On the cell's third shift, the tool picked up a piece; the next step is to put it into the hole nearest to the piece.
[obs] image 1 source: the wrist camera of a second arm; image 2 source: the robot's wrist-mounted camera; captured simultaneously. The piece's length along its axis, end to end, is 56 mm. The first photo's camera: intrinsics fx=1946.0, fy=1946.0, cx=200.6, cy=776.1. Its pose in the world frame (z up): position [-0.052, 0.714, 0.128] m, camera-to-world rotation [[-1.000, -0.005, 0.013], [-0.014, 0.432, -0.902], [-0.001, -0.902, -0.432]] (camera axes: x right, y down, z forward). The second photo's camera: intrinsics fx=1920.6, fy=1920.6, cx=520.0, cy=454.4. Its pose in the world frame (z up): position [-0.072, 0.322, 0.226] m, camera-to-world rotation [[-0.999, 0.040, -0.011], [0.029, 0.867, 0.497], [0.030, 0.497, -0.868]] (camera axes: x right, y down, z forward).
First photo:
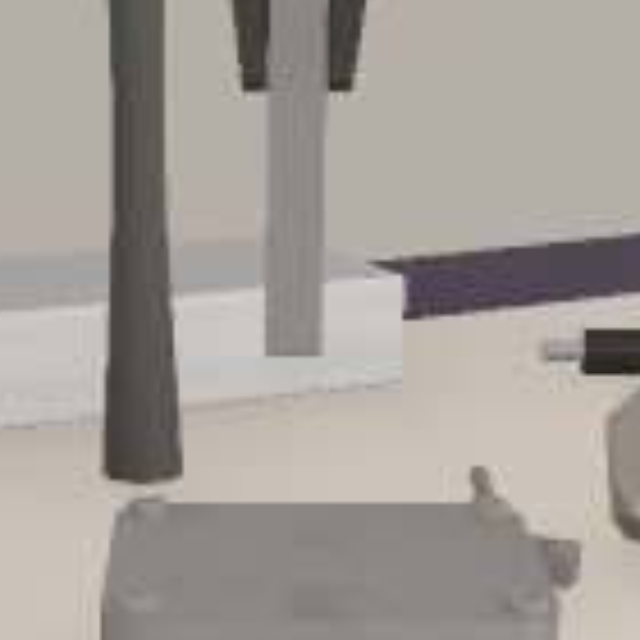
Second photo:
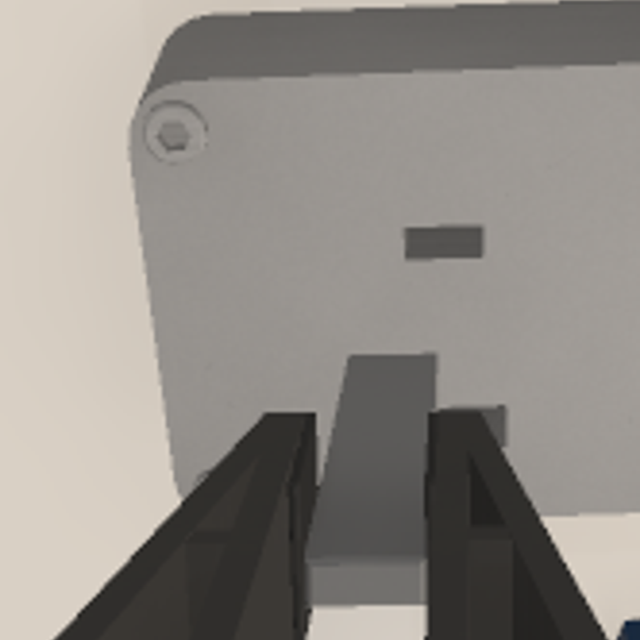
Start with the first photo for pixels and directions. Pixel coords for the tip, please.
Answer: (292, 355)
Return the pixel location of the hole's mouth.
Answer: (318, 540)
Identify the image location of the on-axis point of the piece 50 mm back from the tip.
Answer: (298, 16)
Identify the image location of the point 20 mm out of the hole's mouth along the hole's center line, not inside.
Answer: (322, 420)
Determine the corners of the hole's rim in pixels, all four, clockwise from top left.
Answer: (291, 536), (345, 536), (347, 544), (291, 544)
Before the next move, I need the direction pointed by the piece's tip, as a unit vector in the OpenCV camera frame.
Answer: [0.00, 0.97, 0.25]
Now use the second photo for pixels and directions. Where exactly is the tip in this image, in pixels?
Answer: (393, 371)
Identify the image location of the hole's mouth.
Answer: (444, 242)
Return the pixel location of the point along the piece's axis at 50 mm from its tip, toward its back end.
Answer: (369, 554)
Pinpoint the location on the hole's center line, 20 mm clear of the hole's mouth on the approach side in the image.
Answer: (443, 319)
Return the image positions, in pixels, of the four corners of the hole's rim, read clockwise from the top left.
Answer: (403, 227), (483, 224), (484, 257), (405, 260)
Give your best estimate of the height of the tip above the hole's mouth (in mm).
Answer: 30.4 mm
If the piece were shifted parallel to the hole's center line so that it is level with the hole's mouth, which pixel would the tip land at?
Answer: (401, 247)
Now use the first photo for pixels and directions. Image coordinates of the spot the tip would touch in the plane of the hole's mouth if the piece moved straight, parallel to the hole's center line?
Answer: (289, 540)
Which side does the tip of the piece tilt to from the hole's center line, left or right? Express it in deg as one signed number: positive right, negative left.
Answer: 0
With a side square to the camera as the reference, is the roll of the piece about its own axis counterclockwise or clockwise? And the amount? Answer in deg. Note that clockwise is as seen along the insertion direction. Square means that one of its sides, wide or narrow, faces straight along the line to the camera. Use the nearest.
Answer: Can't tell exactly from this view: somewhere between 28 degrees clockwise and 10 degrees counterclockwise. A closer look or another angle would help.
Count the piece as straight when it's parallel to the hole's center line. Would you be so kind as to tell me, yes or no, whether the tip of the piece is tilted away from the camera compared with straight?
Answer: No
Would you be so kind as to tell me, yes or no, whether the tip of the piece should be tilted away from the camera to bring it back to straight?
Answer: Yes
